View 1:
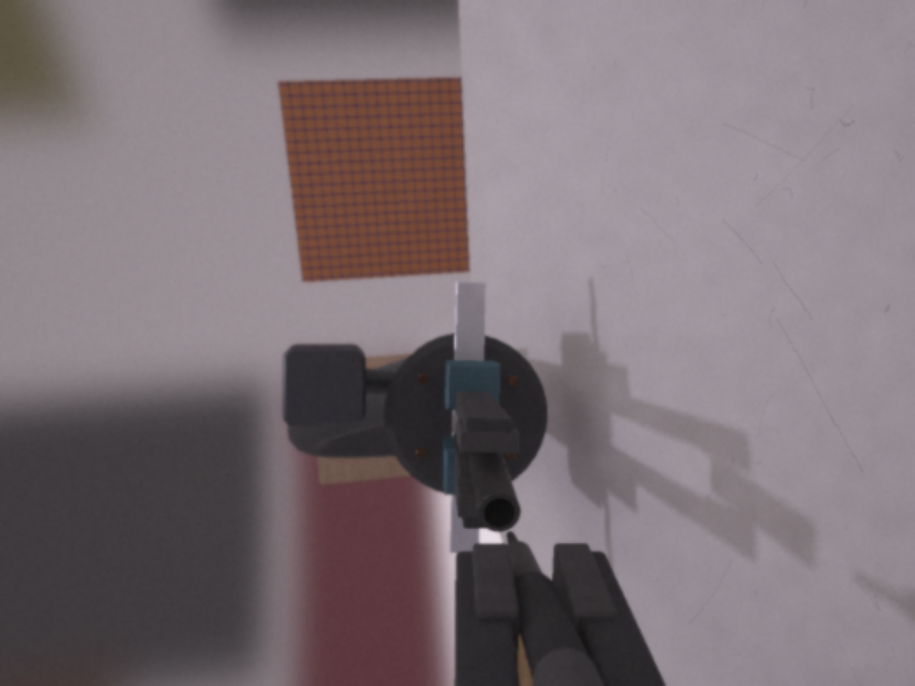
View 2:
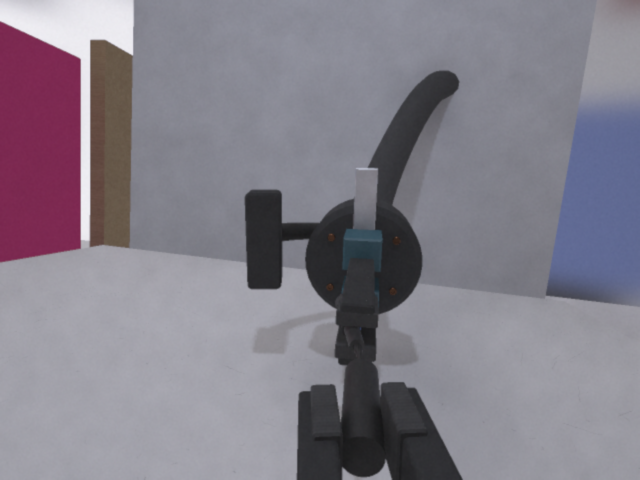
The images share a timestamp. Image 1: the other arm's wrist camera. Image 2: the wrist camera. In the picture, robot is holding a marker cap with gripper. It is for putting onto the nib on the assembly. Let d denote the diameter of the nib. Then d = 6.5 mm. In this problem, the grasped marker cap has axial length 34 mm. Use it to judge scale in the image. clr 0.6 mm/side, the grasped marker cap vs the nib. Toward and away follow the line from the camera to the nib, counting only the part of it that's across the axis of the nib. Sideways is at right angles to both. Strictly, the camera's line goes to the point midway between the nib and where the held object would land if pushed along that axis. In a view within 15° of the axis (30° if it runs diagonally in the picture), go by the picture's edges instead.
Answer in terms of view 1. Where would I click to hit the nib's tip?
(510,535)
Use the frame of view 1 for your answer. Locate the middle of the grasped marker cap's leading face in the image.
(499,512)
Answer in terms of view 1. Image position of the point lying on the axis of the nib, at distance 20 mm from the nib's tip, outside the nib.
(498,504)
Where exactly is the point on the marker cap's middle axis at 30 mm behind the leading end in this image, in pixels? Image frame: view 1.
(486,461)
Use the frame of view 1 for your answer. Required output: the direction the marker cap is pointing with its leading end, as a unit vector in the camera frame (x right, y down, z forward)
[0.05, 0.18, -0.98]
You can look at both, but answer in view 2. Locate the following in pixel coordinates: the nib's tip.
(361,360)
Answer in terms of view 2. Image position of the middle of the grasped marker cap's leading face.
(361,373)
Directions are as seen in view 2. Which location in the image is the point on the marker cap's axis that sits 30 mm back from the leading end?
(361,444)
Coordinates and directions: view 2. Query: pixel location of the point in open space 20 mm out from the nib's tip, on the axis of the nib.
(372,397)
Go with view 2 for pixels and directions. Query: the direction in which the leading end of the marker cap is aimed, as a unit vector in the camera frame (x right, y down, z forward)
[0.11, -0.19, 0.98]
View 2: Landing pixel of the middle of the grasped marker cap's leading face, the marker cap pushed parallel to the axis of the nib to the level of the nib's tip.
(356,357)
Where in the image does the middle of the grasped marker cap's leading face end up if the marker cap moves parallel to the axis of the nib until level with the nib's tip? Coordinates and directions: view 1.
(505,528)
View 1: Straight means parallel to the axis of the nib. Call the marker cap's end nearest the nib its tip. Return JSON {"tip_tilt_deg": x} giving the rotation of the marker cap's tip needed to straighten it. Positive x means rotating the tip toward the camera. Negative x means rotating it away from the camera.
{"tip_tilt_deg": 8}
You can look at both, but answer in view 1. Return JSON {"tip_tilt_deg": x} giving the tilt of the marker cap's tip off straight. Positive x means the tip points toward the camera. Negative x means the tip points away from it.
{"tip_tilt_deg": -8}
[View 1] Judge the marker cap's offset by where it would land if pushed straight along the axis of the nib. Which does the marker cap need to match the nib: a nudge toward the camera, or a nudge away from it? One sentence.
It needs a nudge away from the camera.
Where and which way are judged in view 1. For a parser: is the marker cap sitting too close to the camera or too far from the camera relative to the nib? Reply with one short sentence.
It is too close to the camera.
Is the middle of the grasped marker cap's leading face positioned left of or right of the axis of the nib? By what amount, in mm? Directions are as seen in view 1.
left, 0.6 mm
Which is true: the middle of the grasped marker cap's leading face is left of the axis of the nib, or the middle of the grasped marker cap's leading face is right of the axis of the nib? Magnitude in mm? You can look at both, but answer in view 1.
left, 0.6 mm
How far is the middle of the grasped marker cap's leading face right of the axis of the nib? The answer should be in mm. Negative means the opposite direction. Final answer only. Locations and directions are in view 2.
-1.1
